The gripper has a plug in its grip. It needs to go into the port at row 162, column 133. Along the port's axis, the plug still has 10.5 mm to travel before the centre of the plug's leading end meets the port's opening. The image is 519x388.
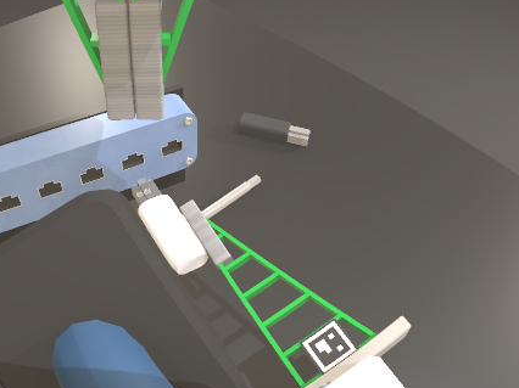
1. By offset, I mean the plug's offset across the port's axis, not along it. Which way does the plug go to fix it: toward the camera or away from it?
Toward the camera, 7.7 mm.

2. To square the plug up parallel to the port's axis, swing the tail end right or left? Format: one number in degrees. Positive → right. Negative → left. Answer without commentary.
-2.1

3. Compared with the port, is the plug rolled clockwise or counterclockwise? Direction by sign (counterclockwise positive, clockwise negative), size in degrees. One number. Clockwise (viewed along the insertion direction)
-0.2
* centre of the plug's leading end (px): (141, 185)
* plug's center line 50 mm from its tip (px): (187, 256)
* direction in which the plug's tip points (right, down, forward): [-0.50, -0.57, 0.65]
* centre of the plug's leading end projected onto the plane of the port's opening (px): (134, 172)
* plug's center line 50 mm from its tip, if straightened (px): (183, 257)
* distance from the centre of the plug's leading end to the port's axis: 8.1 mm
